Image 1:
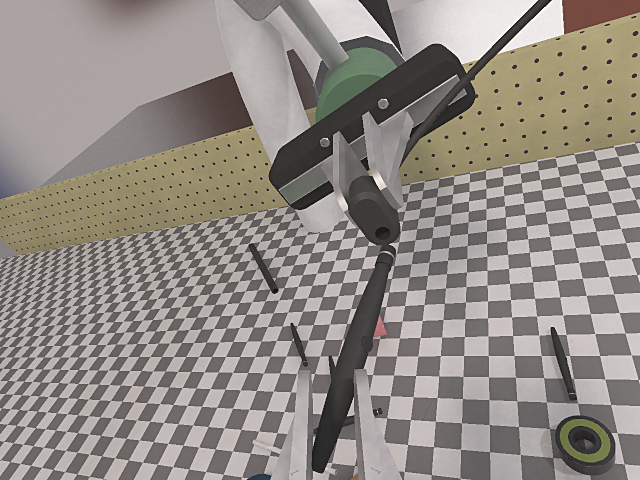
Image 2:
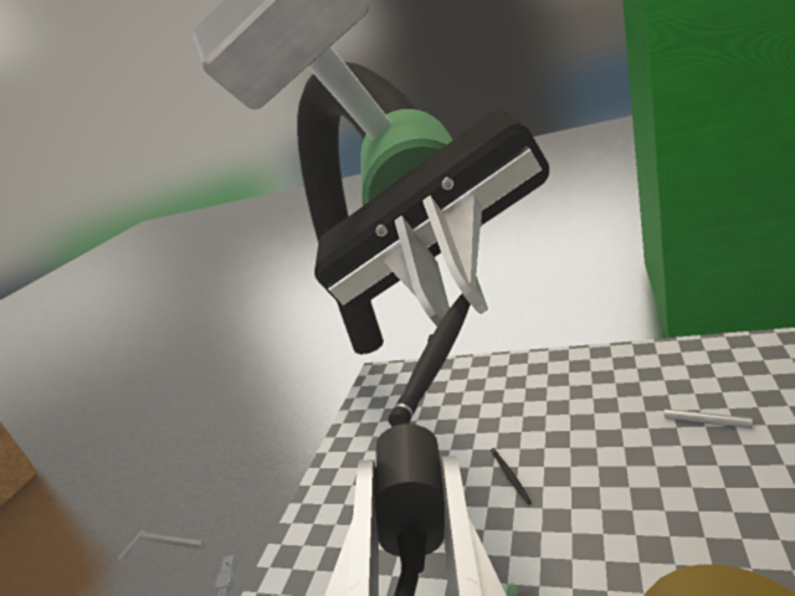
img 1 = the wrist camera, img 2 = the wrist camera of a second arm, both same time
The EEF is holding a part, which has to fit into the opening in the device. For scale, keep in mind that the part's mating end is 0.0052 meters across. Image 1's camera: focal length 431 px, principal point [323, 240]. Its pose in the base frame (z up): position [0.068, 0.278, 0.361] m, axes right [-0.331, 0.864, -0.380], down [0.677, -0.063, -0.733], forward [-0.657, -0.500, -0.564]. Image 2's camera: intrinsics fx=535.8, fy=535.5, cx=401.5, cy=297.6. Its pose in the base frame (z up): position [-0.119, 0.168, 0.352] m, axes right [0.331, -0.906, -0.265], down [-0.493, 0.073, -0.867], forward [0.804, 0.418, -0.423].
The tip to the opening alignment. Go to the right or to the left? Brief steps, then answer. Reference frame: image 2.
Tip at [397, 422], opening at [408, 473]
Gap along the axis ≈ 14.2 mm
Pushed straight in, it lands at [398, 469]
Its miss has a component of 9.7 px to the left
Scale that way ≈ 4.51 px/mm
Offset = 9.7 / 4.51 = 2.2 mm
So: Right
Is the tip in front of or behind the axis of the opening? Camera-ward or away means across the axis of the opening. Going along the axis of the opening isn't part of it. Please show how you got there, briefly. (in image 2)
Image 2: tip at [397, 422], opening at [408, 473]
Image 1: tip at [388, 249], opening at [382, 233]
Let g be the gap along the axis, d the offset away from image 2's camera, and s the offset to the right in image 2
s ≈ -2.2 mm
In image 2 it looks 11.9 mm out along the axis: 0.77 g - 0.63 d - 0.01 s = 11.9
In image 1 it looks 5.4 mm out along the axis: 0.52 g + 0.77 d + 0.38 s = 5.4
Solving: g = 14.2 mm, d = -1.5 mm
So: In front
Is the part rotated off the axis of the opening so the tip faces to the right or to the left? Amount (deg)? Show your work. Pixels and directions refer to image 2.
Tip at [397, 422]
50 mm back along its center line: [453, 320]
If it were straight, that would be at [394, 308]
The difference has a component of 58.7 px to the right
At about 3.12 px/mm, that's 58.7 / 3.12 = 18.8 mm
Its rear end leans asin(18.8 / 50) = 22° that way, so its tip points to the left
So: 22° left
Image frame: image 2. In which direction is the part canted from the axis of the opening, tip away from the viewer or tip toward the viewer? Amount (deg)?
3° toward
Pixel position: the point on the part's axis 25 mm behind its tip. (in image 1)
[368, 311]
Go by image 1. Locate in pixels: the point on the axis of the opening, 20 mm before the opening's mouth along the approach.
[386, 265]
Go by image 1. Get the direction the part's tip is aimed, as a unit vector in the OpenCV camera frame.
[0.33, -0.70, 0.63]
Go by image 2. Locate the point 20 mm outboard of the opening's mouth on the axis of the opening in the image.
[405, 409]
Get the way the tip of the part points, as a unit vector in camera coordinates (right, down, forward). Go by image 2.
[-0.35, 0.47, -0.81]
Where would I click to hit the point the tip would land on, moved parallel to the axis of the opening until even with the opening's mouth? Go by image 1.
[385, 227]
